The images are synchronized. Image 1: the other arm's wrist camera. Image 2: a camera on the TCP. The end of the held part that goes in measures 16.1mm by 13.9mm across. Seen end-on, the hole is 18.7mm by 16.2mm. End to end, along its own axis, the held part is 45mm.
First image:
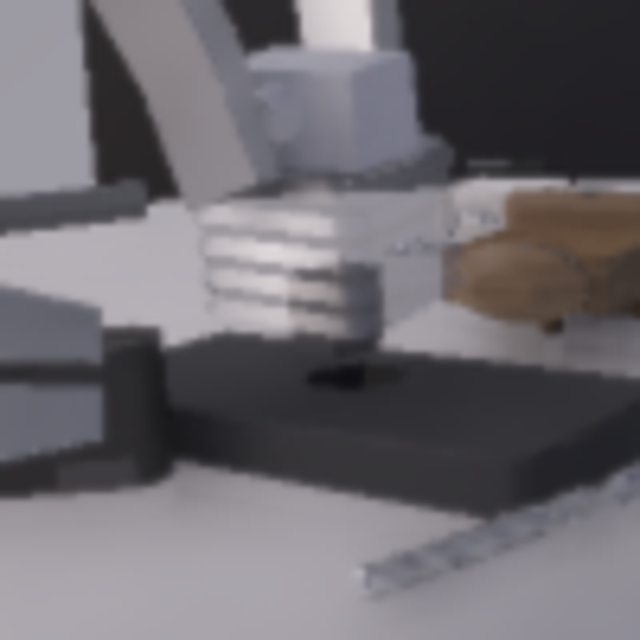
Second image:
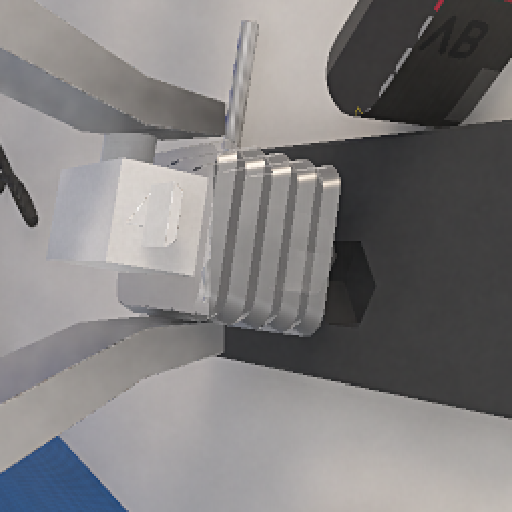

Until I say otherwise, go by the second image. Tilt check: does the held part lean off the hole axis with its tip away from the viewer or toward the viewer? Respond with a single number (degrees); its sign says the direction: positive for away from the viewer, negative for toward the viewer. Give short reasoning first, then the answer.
If it were straight, the held part would be seen about 52° from end-on
It's seen about 56° from end-on
Its rear end leans 56 - 52 = 4° away from the viewer, so its tip points toward the viewer
Final answer: -4
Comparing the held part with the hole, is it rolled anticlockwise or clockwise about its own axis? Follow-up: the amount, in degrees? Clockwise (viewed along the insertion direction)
anticlockwise, 1 deg
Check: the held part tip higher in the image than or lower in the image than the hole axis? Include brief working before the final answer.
Tip at [312, 256], hole at [343, 283]
Gap along the axis ≈ 6.9 mm
Pushed straight in, it lands at [340, 257]
Its miss has a component of 26.1 px toward the top of the picture
Scale that way ≈ 5.3 px/mm
Offset = 26.1 / 5.3 = 4.9 mm
Final answer: higher
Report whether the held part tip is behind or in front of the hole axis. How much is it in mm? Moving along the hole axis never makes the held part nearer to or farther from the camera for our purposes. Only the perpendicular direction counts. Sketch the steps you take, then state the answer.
The second image: tip at [312, 256], hole at [343, 283]
The first image: tip at [340, 341], hole at [356, 376]
Let g be the gap along the axis, d the offset away from the second image's camera, and s the offset downward in the second image
s ≈ -4.9 mm
In the second image it looks 5.8 mm out along the axis: 0.77 g + 0.64 d + 0.01 s = 5.8
In the first image it looks 5.6 mm out along the axis: 0.97 g - 0.14 d + 0.19 s = 5.6
Solving: g = 6.9 mm, d = 0.9 mm
Final answer: behind, 0.9 mm
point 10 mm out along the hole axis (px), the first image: [353, 315]
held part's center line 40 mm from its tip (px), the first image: [312, 94]
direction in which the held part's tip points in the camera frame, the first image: [0.13, 0.93, 0.35]
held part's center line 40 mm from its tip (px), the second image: [112, 217]
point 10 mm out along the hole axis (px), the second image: [301, 283]
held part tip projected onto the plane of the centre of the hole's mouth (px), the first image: [343, 383]
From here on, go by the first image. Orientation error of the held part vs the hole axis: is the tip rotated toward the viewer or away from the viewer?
away
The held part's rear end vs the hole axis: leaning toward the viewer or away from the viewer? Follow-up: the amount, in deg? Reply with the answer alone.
toward, 8 deg
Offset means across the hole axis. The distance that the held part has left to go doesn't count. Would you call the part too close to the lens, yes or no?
Yes
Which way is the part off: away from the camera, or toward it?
toward
